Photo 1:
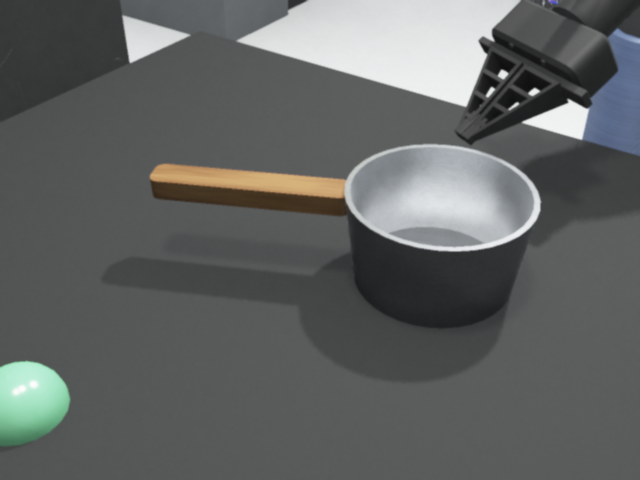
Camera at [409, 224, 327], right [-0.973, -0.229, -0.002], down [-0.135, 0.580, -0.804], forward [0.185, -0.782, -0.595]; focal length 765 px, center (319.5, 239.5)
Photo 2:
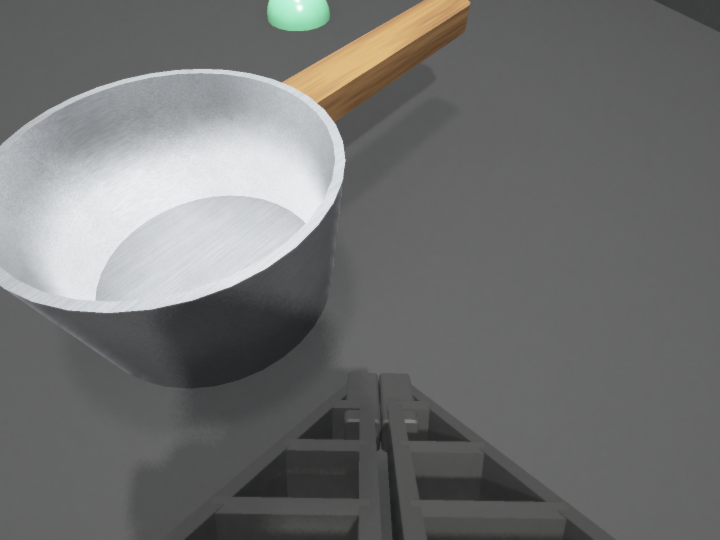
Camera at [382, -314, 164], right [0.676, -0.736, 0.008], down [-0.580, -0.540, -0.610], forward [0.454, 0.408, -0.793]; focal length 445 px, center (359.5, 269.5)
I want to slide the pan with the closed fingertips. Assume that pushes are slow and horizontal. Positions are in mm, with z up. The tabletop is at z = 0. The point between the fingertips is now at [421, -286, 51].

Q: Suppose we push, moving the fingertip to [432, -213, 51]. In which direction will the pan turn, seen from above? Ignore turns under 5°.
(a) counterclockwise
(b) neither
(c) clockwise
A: b
